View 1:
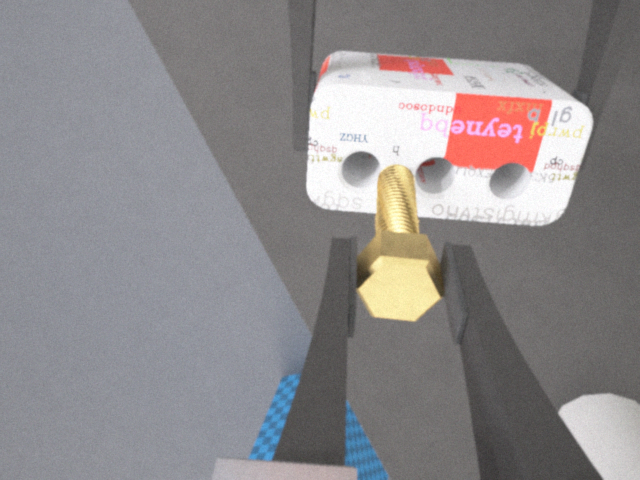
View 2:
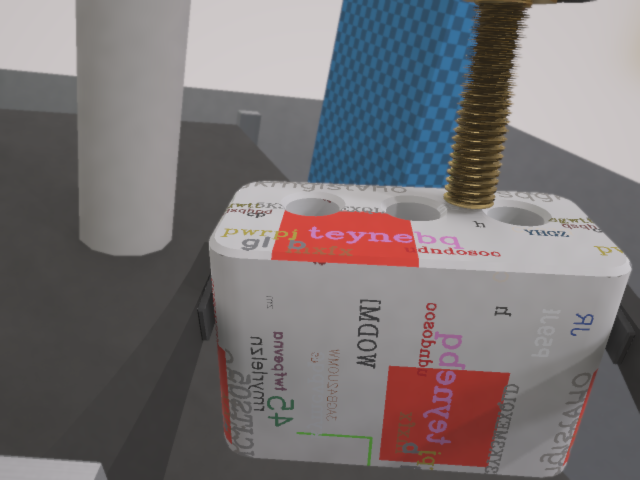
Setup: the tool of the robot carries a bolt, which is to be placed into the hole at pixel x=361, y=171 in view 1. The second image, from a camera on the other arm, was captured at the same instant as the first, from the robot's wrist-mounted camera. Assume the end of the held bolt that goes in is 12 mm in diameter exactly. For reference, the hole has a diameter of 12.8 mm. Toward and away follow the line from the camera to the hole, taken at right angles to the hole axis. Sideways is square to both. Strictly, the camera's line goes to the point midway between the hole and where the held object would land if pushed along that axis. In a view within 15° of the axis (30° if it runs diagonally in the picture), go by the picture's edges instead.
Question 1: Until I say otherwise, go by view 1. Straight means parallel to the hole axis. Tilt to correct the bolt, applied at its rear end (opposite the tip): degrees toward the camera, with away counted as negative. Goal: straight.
5°
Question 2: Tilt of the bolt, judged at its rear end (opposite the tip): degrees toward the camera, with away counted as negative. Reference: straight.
-5°
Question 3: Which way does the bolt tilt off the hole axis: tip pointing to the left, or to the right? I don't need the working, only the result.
Right
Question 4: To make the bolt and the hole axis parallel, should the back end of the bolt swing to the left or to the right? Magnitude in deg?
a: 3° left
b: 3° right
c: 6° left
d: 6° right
b
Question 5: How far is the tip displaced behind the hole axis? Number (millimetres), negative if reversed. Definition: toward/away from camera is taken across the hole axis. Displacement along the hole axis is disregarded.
3
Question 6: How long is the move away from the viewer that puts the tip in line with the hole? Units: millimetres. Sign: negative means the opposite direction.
-3
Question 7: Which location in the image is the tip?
(395, 179)
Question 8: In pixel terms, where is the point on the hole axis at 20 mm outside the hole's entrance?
(361, 198)
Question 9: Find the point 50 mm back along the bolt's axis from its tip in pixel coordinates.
(398, 280)
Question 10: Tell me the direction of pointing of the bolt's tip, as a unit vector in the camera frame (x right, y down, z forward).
[0.10, -0.58, 0.81]
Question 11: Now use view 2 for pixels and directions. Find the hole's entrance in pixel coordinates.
(516, 212)
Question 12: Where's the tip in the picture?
(468, 202)
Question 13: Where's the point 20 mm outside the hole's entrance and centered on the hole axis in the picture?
(534, 126)
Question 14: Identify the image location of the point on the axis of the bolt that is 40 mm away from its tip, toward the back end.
(500, 16)
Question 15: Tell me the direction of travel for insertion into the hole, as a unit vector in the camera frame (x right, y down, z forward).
[-0.02, 0.89, 0.45]
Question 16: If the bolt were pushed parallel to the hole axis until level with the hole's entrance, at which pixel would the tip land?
(467, 207)
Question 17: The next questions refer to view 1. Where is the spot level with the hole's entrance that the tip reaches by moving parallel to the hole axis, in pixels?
(395, 178)
